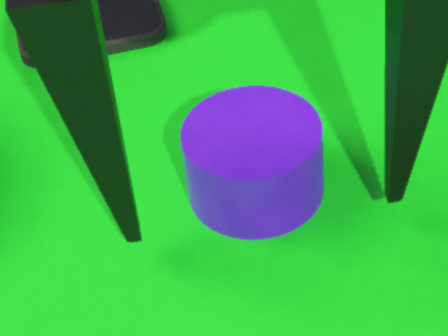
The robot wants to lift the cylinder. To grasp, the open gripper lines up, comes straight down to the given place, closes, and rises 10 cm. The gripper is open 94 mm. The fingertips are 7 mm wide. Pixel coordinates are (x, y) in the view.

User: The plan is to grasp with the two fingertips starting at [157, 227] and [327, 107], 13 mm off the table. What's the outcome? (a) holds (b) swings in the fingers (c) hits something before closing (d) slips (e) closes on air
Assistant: a
